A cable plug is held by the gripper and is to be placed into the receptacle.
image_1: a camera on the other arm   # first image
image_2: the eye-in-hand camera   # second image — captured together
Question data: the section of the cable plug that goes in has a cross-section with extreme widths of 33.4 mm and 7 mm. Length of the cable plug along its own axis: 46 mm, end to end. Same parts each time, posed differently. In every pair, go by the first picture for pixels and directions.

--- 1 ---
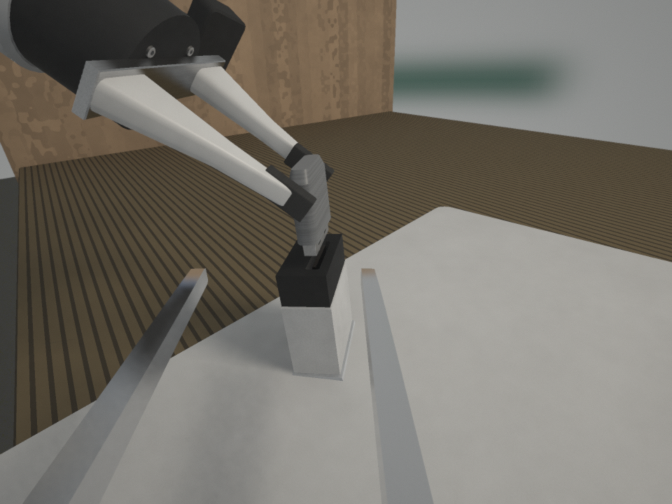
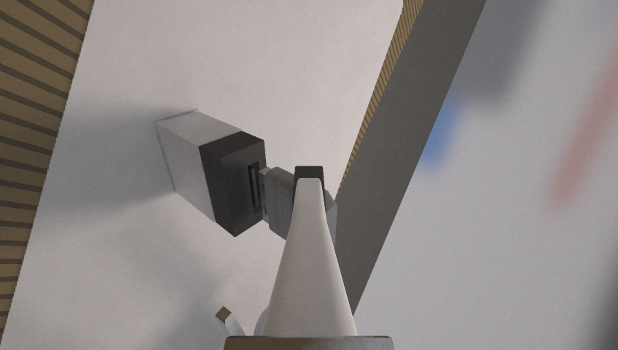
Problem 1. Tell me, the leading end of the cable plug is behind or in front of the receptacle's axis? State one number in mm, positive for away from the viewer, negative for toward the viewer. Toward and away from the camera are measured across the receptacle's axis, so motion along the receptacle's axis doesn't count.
0
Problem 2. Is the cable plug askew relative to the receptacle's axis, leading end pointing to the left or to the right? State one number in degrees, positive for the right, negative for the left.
0
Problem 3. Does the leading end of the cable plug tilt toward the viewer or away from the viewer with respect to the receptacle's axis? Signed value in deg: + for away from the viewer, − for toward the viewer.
0
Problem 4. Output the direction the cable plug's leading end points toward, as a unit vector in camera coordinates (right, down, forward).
[0.10, 0.88, 0.46]
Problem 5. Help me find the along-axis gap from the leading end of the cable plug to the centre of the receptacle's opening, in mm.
8 mm

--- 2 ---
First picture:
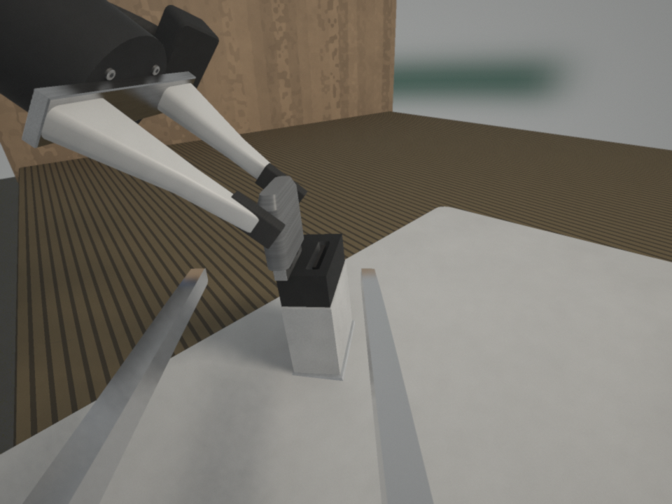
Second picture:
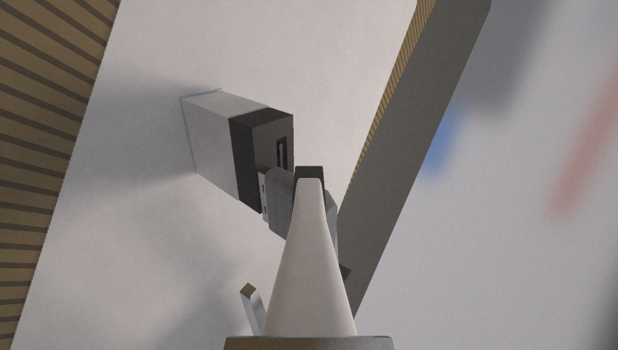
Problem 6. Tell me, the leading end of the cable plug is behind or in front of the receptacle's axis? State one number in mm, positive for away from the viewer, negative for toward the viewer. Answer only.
-7
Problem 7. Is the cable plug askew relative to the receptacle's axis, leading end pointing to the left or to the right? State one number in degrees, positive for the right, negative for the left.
-1
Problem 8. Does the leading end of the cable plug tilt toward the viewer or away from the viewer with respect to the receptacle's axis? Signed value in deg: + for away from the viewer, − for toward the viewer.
1
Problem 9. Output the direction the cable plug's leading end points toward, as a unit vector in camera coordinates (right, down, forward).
[0.09, 0.88, 0.46]
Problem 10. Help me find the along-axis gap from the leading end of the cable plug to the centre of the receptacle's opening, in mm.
0 mm

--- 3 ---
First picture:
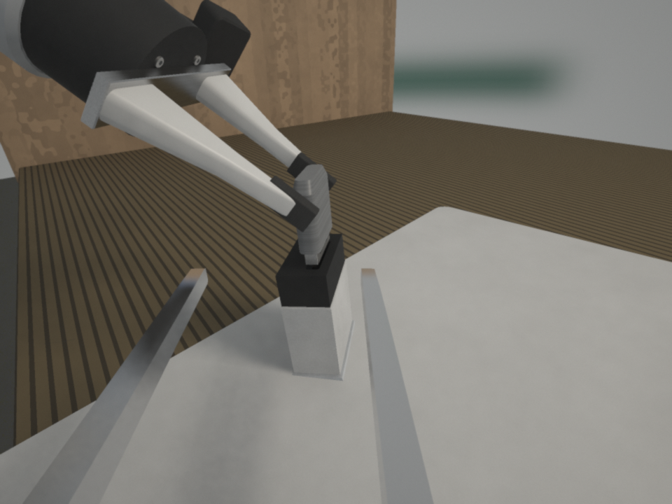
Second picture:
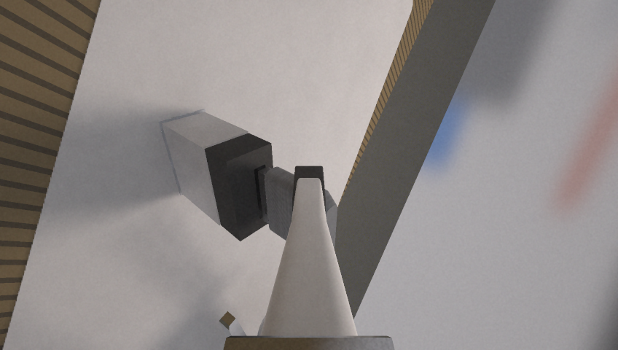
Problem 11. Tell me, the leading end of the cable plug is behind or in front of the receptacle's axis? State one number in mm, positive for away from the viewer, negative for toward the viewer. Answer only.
0
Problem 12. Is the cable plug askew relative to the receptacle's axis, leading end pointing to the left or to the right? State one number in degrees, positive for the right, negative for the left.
-1
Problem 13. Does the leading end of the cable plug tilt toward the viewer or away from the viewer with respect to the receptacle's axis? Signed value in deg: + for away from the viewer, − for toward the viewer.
0
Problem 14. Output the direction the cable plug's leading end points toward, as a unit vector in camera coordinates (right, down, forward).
[0.08, 0.89, 0.45]
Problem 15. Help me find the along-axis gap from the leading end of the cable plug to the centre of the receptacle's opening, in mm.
2 mm

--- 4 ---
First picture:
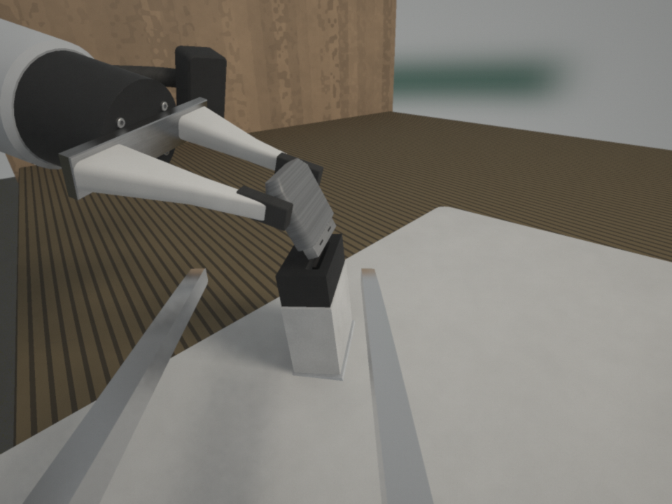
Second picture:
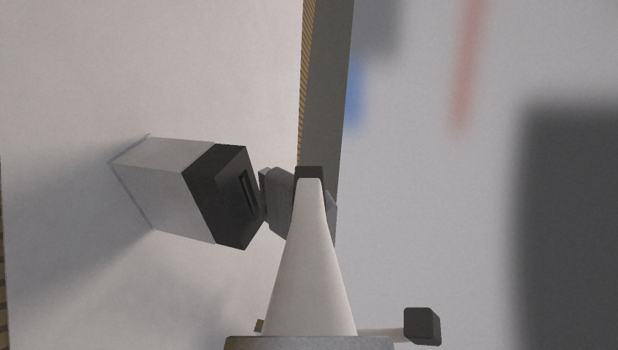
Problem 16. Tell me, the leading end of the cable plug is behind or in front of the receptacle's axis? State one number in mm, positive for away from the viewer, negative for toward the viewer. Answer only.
-1
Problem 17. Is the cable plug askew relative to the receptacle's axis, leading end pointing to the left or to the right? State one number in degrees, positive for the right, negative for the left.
20
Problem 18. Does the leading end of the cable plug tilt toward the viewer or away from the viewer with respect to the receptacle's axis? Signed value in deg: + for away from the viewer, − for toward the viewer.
-3
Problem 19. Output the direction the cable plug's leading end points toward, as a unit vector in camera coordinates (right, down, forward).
[0.45, 0.80, 0.40]
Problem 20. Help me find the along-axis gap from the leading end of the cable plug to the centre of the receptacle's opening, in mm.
8 mm

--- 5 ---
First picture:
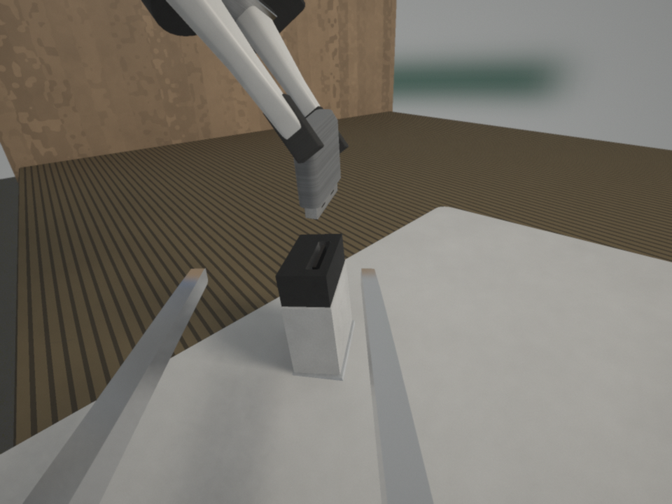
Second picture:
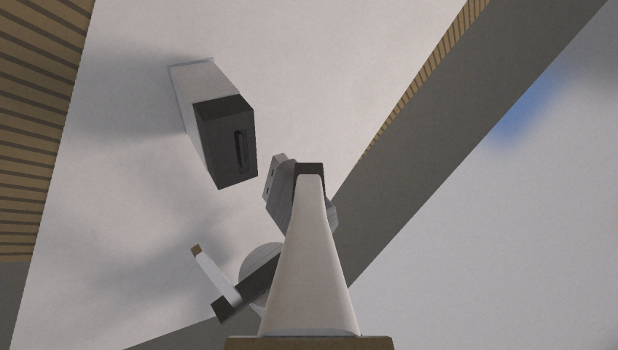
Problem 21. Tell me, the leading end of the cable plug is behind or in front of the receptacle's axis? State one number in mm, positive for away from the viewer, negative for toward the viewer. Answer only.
2
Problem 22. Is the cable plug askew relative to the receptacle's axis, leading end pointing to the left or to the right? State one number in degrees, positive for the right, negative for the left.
-2
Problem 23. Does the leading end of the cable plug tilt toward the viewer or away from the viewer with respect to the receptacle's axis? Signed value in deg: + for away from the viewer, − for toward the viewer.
9
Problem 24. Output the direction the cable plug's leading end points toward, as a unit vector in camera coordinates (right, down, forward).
[0.06, 0.81, 0.59]
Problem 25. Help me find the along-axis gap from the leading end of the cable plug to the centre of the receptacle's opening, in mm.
30 mm
